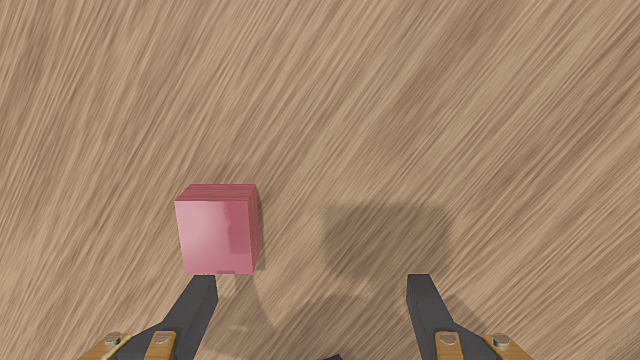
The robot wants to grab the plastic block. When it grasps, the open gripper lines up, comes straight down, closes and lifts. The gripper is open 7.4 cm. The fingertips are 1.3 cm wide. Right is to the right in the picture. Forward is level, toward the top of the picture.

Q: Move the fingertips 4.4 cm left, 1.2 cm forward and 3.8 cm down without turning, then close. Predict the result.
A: It's held firmly, and lifts cleanly.

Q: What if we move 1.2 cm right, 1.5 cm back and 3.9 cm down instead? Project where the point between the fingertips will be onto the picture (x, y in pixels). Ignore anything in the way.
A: (339, 265)

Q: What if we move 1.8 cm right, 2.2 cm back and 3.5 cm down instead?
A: (350, 283)

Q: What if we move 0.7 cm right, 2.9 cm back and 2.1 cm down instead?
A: (329, 313)
